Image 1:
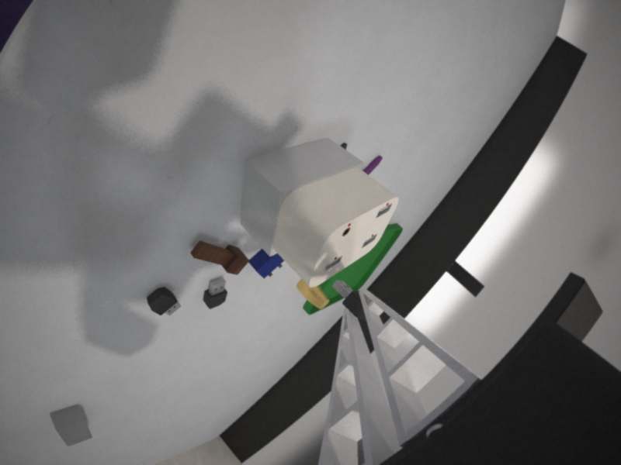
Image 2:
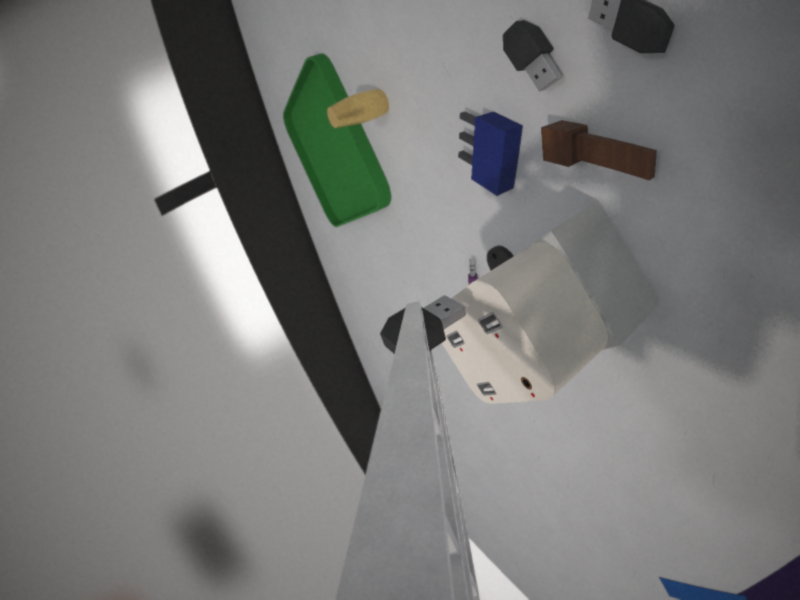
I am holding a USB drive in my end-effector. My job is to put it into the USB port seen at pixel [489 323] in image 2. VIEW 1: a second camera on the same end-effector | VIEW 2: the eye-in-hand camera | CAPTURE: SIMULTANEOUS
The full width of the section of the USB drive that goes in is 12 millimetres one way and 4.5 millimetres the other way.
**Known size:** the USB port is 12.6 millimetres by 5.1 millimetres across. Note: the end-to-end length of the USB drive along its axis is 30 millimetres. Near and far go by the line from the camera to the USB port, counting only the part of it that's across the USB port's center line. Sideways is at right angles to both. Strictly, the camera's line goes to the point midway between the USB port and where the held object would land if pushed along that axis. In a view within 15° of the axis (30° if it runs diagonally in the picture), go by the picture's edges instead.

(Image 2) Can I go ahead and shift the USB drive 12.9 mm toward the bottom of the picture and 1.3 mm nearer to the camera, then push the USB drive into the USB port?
Not yet. Roll the USB drive 39° anticlockwise, as seen from its tail end. Then make that move, and push it straight in.

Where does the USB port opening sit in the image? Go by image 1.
(333, 263)

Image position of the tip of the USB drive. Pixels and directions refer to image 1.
(337, 283)

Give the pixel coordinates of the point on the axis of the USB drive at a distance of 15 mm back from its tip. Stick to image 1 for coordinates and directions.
(354, 299)

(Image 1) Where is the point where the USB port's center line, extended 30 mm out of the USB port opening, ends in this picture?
(369, 298)

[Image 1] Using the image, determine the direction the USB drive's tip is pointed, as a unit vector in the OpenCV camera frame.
[-0.66, -0.62, 0.42]

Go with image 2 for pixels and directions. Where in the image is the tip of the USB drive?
(455, 304)

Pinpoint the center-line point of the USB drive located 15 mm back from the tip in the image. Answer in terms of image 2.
(423, 324)

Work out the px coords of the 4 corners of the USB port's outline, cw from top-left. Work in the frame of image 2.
(479, 321), (493, 313), (501, 325), (486, 332)

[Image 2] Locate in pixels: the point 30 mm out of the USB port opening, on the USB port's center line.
(426, 366)

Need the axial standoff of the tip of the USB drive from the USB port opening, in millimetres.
7.1

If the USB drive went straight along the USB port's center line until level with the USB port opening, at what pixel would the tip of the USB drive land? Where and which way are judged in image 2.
(469, 295)

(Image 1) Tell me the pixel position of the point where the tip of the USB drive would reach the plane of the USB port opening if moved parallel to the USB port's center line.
(329, 275)

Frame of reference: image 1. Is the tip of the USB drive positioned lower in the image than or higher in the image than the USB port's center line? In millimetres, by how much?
6.5 mm lower

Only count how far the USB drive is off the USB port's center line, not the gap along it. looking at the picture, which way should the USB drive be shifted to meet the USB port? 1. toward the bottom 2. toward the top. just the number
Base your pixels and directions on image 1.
2
